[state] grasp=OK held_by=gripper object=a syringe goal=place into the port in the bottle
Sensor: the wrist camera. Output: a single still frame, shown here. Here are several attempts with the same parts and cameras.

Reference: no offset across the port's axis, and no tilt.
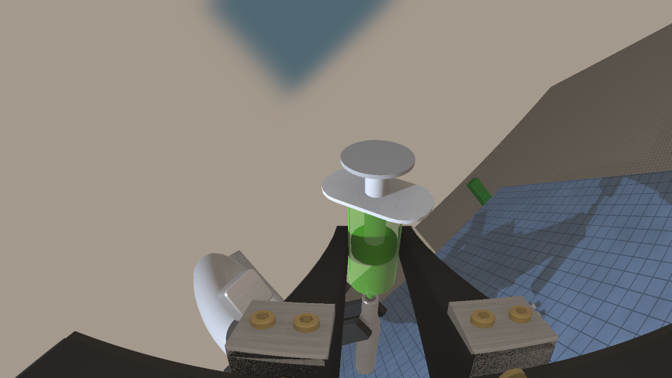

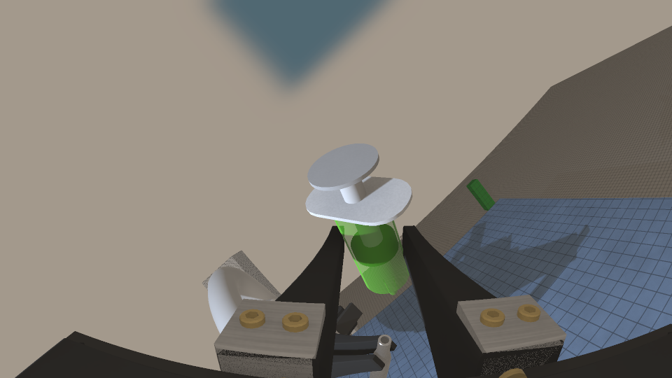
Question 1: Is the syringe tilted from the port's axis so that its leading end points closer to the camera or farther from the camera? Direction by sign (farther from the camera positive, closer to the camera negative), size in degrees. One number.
5
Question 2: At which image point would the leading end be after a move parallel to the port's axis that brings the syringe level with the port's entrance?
(384, 342)

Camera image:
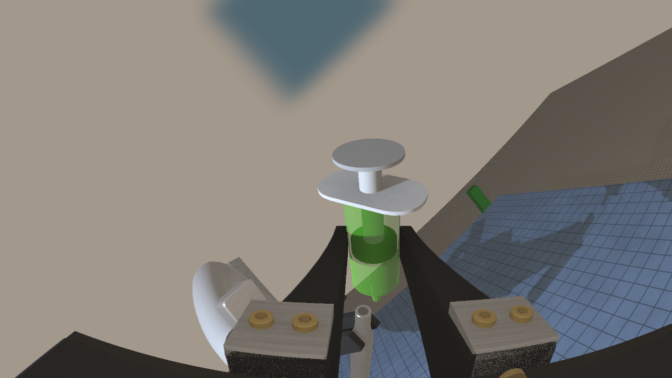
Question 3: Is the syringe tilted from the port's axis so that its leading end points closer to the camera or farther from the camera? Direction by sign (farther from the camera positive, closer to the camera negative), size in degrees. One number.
-2
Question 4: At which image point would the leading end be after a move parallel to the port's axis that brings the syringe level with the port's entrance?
(375, 310)

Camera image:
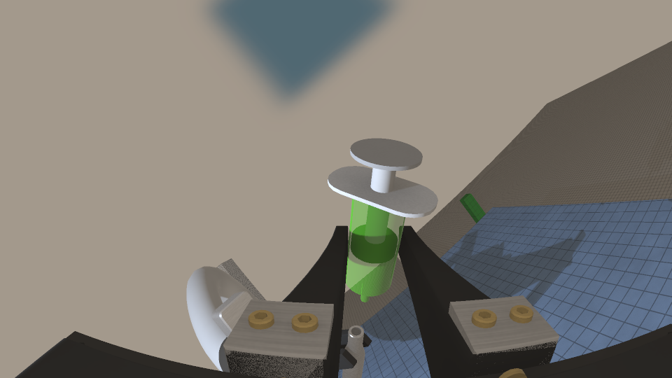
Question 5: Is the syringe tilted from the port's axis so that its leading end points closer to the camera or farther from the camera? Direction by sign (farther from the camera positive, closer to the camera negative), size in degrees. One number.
-3
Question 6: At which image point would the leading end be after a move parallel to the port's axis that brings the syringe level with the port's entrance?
(361, 328)
